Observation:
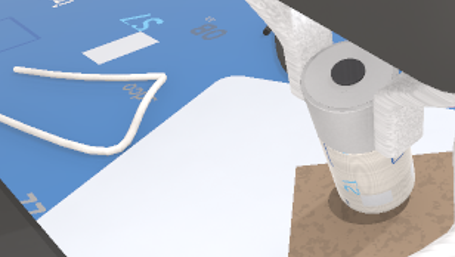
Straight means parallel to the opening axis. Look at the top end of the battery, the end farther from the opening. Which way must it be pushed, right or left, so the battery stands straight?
Right
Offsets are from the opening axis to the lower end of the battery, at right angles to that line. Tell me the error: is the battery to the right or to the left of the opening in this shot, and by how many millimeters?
To the right, 3.0 millimeters
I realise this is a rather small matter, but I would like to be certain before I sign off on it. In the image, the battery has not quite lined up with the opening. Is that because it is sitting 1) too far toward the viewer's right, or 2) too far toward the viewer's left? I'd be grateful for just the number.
1
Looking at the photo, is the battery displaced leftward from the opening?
No
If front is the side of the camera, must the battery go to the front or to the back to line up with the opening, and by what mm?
To the back, 2.6 mm.
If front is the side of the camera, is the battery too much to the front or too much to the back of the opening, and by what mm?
Too much to the front, 2.6 mm.
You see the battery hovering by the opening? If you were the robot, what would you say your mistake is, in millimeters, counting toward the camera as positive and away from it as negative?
+2.6 mm
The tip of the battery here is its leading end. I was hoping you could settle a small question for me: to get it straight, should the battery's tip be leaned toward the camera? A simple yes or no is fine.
Yes
